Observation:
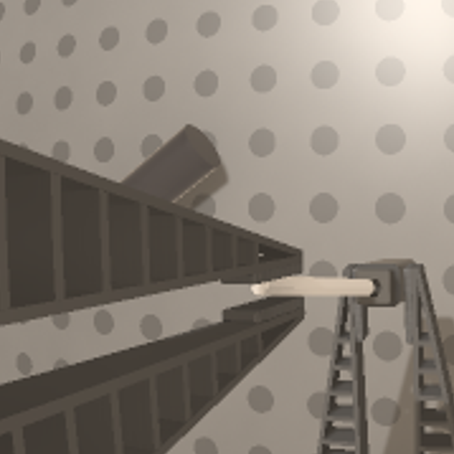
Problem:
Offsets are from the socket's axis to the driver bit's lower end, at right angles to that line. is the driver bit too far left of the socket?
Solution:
yes

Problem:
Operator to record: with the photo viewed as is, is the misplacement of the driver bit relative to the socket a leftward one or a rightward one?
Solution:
Leftward

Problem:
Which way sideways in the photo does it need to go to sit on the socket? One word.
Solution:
right

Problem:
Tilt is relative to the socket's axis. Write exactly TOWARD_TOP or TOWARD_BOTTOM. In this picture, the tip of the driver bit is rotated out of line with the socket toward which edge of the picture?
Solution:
TOWARD_BOTTOM

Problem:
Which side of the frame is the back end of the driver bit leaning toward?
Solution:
Left

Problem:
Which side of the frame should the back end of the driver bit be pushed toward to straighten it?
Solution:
Right
